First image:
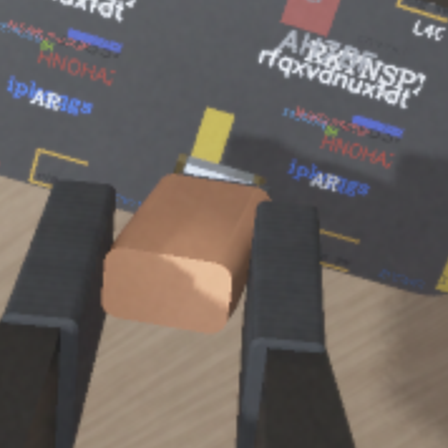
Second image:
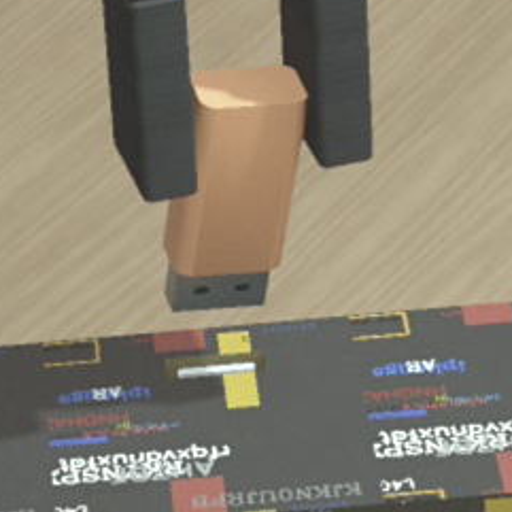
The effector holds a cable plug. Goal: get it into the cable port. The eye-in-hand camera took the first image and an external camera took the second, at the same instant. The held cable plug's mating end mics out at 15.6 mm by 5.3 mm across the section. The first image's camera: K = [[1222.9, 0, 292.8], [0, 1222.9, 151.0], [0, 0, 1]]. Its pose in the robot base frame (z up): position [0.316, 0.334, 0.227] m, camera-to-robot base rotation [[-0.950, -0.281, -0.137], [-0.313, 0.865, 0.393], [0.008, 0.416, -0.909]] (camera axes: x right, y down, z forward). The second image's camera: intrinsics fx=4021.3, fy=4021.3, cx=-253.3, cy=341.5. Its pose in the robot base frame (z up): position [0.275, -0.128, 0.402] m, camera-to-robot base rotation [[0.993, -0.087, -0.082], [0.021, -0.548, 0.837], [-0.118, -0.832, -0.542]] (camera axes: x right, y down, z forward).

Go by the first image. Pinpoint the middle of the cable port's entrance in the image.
[218, 179]

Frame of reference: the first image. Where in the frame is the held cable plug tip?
[223, 193]

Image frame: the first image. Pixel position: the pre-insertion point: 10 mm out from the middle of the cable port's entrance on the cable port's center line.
[216, 205]

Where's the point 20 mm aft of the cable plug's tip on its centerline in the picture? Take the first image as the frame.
[199, 234]

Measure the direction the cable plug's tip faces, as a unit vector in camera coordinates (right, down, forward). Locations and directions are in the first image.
[0.12, -0.27, 0.96]

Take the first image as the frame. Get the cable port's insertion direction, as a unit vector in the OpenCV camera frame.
[-0.01, -0.42, 0.91]

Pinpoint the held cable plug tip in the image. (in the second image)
[214, 299]

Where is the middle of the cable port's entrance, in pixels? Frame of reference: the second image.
[215, 364]

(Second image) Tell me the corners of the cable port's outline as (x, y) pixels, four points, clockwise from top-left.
[165, 359], [263, 350], [266, 370], [168, 379]

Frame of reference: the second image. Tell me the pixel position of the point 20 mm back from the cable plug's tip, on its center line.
[229, 201]

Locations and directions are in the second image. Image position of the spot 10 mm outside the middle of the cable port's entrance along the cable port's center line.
[212, 314]

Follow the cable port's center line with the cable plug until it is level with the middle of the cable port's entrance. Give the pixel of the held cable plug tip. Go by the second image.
[219, 383]

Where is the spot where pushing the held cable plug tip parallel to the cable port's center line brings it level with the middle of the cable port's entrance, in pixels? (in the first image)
[227, 152]

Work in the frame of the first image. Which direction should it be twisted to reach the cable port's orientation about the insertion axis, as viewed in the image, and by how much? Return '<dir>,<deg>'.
clockwise,11

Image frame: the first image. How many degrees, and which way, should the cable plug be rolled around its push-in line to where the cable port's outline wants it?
11° clockwise.

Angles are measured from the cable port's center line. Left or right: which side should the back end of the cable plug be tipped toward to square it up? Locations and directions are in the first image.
Right

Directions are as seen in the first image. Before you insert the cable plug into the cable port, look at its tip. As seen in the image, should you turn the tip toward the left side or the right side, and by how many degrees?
The left side, 9 degrees

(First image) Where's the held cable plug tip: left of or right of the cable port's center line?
right

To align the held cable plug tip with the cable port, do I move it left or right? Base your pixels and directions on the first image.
left

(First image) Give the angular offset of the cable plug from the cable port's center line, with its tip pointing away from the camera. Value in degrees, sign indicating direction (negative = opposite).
8

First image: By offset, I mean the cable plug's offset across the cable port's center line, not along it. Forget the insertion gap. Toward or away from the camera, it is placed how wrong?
Too much toward the camera
